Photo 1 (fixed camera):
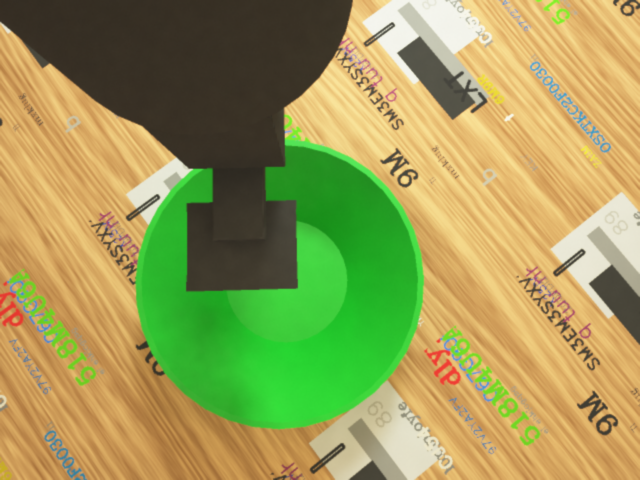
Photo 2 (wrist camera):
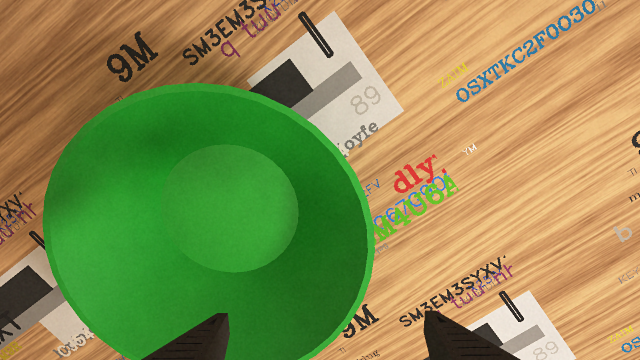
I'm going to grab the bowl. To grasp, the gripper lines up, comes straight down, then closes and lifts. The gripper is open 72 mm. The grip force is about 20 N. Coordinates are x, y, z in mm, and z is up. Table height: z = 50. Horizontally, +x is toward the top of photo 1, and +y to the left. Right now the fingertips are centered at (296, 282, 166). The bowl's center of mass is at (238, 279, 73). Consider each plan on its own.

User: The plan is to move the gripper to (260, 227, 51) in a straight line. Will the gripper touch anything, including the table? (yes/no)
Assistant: yes

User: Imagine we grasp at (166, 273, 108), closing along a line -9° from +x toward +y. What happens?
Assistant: The fingers miss it, and close on air.
